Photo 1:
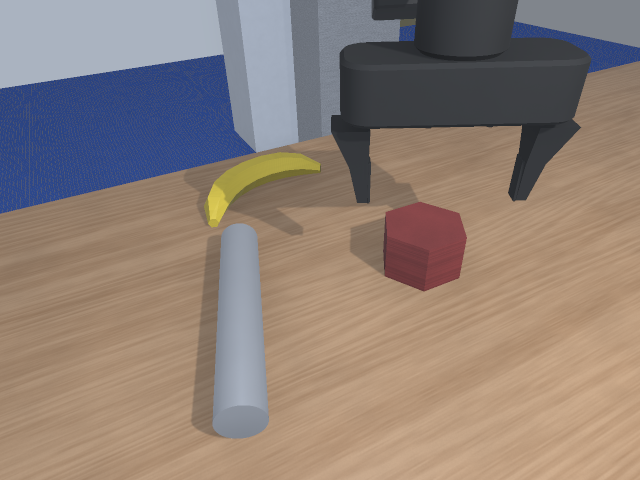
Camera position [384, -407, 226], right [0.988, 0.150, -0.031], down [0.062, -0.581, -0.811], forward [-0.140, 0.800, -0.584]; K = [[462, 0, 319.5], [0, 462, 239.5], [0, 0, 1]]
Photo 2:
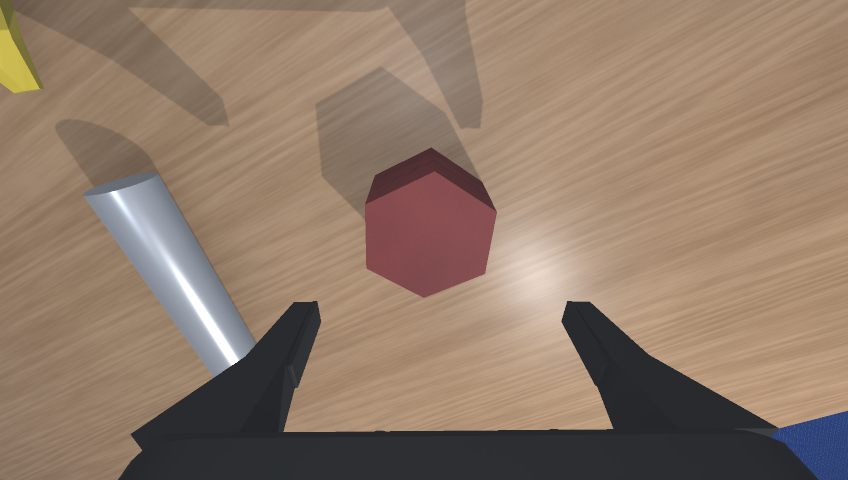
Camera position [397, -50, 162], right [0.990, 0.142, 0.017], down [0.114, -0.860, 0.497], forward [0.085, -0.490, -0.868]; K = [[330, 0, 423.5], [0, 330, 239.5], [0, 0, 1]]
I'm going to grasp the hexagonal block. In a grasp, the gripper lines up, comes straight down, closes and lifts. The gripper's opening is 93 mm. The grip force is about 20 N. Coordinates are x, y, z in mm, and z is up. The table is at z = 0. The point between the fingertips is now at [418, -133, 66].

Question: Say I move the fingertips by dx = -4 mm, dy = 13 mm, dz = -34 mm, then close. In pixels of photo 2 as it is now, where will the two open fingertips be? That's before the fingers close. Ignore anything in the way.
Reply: [328, 235] and [535, 236]

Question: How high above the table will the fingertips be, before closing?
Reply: 32 mm

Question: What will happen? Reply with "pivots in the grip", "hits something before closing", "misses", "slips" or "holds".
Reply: holds

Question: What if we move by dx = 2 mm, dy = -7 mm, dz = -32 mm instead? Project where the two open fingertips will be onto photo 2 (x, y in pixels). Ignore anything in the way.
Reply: [340, 276] and [536, 277]

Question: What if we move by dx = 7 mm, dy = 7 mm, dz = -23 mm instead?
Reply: [349, 262] and [563, 263]

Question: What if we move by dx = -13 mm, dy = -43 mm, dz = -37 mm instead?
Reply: [313, 321] and [486, 321]

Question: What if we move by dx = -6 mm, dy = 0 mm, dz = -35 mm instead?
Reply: [326, 258] and [523, 259]

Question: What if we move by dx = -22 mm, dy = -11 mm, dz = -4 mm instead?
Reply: [265, 318] and [497, 318]

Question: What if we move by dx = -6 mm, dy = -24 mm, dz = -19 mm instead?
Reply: [318, 321] and [518, 320]

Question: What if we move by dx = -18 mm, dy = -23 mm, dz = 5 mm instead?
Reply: [269, 360] and [504, 359]

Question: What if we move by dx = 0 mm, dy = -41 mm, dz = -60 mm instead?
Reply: [346, 293] and [501, 293]
